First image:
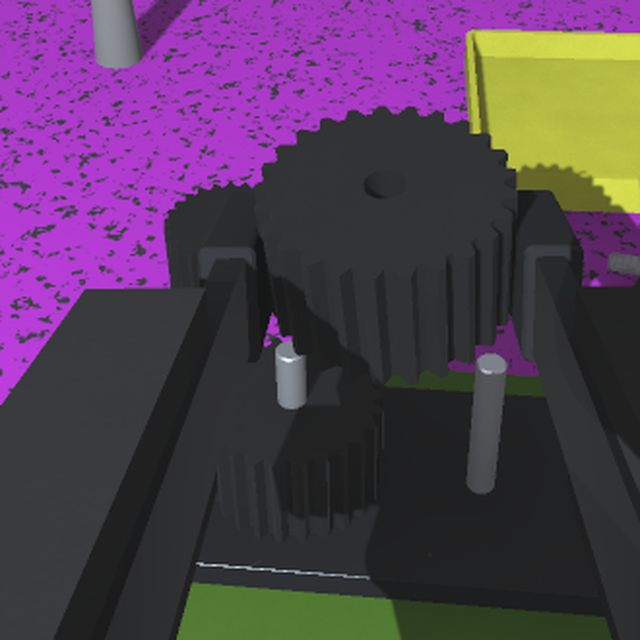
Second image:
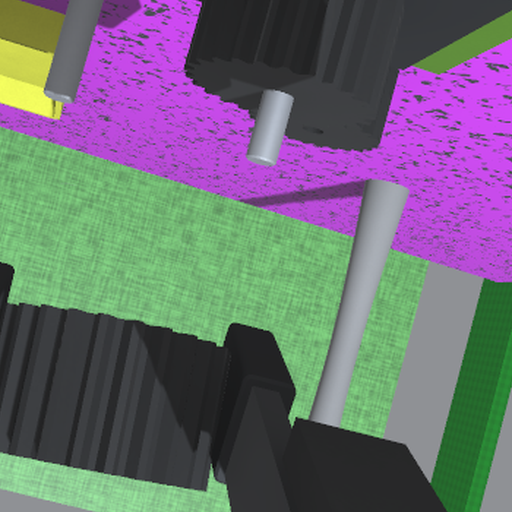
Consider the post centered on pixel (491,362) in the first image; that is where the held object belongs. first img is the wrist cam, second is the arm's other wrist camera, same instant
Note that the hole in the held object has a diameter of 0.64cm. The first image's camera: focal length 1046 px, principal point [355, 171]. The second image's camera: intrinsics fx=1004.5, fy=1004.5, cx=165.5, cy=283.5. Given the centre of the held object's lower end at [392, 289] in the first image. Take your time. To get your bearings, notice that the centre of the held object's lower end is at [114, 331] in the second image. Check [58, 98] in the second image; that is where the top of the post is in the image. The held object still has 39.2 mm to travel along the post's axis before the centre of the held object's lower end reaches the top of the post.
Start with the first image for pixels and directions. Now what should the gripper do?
Tilt the held object's tail end 3 deg right and 8 deg farther from the camera, pivoting on its leading end. Shift the held object 1.83 cm right and 2.72 cm farther from the camera. Then push it straight on.
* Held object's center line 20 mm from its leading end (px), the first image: [385, 195]
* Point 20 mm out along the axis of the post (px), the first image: [499, 284]
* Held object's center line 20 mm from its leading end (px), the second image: [89, 454]
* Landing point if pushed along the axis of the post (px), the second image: [179, 101]
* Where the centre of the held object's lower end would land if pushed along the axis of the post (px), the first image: [388, 459]

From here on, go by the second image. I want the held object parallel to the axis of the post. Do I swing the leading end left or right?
Right

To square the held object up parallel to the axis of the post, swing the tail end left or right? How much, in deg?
Left, 4 deg
